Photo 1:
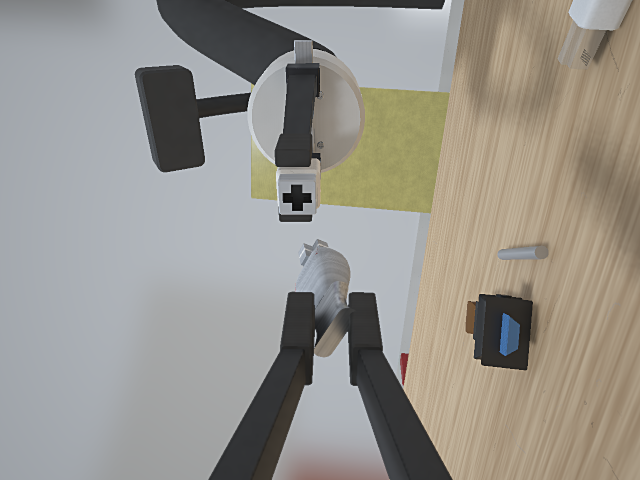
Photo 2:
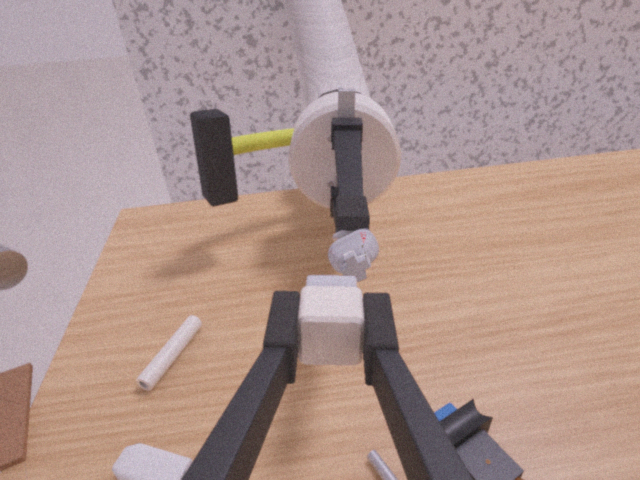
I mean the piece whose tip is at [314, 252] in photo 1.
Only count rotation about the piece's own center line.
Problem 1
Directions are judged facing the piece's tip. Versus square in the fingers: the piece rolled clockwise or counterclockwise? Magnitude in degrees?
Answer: 28.9° counterclockwise
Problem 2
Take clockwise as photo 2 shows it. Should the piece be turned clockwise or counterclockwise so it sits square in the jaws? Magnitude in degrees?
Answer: 28.9° clockwise
